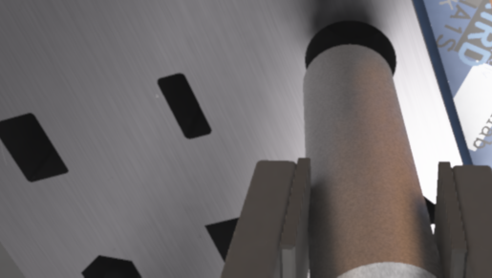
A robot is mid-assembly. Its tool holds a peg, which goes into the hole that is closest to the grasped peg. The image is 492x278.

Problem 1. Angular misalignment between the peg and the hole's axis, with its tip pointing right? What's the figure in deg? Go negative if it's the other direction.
-6

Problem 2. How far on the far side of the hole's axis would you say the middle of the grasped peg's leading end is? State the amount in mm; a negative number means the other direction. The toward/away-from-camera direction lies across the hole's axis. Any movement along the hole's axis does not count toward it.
+0.1
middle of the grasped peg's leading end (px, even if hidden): (347, 80)
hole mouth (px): (350, 62)
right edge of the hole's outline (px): (396, 65)
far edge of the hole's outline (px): (347, 101)
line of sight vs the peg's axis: 30°
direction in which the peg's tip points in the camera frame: [-0.10, -0.46, 0.88]
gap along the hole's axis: 9.9 mm
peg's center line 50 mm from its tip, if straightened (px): (337, 212)
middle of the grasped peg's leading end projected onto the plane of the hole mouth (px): (349, 62)
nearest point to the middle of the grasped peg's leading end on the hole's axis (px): (349, 80)
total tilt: 6°
